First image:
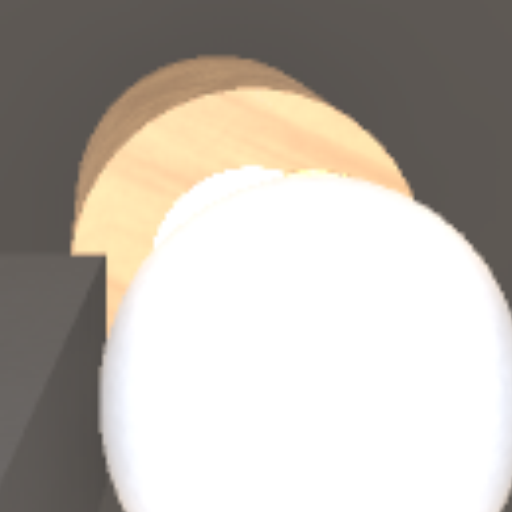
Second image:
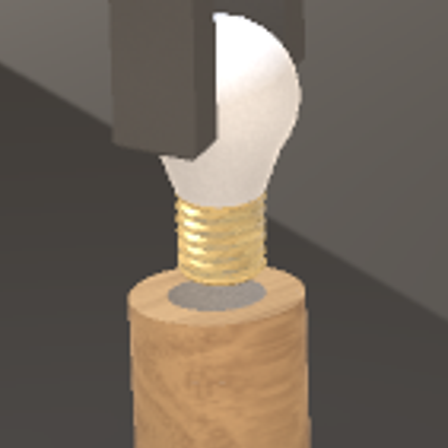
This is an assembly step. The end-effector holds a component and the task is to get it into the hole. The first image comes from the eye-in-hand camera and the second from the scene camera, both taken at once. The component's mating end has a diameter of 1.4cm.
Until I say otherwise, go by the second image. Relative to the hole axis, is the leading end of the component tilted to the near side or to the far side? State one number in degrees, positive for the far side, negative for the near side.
8
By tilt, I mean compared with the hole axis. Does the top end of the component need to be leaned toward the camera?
No
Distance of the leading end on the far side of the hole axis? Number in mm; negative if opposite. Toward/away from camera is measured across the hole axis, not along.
4.5
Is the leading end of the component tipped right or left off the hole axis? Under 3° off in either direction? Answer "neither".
neither
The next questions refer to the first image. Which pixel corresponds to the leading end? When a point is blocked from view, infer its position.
(312, 257)
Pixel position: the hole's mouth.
(250, 269)
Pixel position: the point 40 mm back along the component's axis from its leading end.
(313, 460)
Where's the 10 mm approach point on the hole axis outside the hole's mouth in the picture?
(263, 296)
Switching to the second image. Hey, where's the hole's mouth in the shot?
(216, 293)
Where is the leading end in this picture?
(221, 267)
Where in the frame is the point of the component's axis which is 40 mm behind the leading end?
(217, 32)
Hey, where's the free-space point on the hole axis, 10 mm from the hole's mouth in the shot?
(214, 232)
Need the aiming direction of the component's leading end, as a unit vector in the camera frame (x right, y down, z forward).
[-0.02, 0.92, 0.40]
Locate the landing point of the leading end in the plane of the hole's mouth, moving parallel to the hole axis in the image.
(222, 283)
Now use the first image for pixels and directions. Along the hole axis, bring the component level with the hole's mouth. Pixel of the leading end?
(308, 251)
